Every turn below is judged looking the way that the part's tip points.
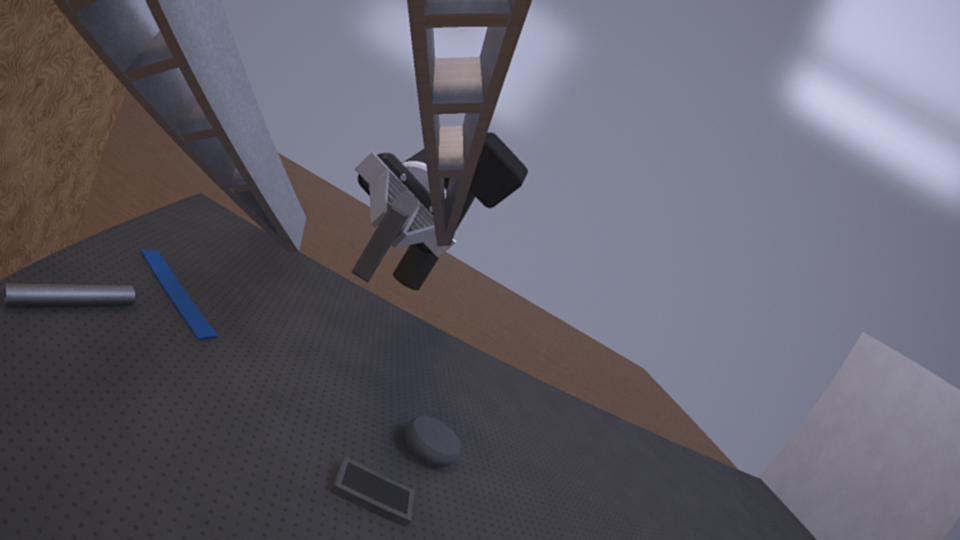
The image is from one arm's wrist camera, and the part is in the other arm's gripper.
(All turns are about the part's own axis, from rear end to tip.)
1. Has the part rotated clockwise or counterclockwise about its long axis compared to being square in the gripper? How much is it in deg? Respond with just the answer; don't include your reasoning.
15° clockwise
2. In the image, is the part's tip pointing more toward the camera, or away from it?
toward
